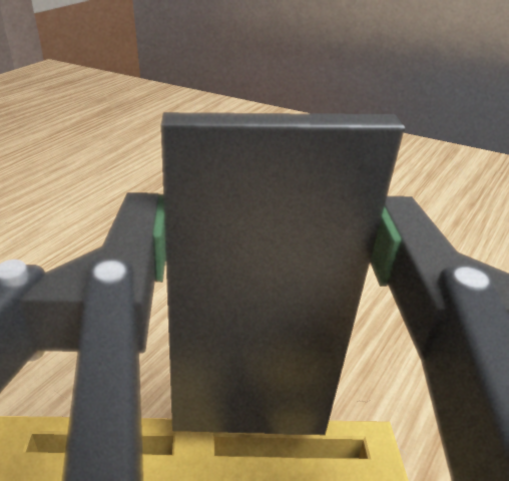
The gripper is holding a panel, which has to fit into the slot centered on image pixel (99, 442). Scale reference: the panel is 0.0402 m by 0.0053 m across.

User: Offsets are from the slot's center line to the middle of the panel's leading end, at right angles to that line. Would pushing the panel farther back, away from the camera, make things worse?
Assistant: No
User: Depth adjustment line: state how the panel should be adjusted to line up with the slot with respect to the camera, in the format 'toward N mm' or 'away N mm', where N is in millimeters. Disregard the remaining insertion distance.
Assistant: away 5.4 mm
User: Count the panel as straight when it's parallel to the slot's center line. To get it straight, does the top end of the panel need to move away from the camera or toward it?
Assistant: Away
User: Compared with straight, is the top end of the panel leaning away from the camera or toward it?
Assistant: Toward
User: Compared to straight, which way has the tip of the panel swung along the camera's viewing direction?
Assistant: Away from the camera
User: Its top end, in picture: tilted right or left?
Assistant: right
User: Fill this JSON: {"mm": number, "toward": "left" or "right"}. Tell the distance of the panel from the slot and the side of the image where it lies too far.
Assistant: {"mm": 40.6, "toward": "right"}
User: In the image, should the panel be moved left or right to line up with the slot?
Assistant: Left
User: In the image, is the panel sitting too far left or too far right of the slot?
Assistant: Right
